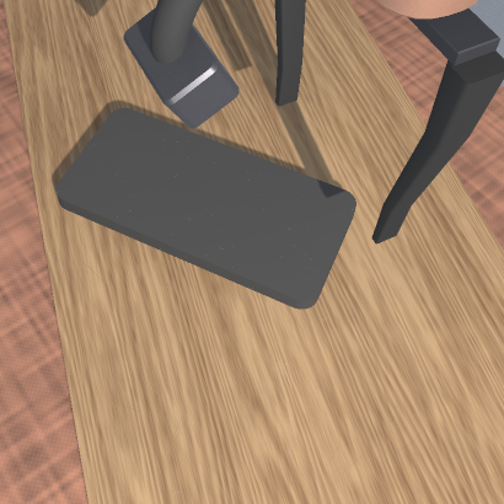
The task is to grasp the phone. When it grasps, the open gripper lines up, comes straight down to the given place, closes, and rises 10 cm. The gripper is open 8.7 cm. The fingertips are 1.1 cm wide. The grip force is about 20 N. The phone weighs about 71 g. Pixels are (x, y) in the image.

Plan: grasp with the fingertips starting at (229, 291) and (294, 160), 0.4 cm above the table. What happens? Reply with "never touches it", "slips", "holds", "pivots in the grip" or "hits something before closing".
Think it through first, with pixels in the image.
Way in: clear.
The fingers overlap it by 0.4 cm from their tips.
Width at the pads: 6.9 cm
Once gripped, the pads press on it head-on.
Weight: about 71 g
Center of mass: (205, 199), 3.3 cm horizontally from the middle of where it's gripped
The pads can hold that.
Answer: holds
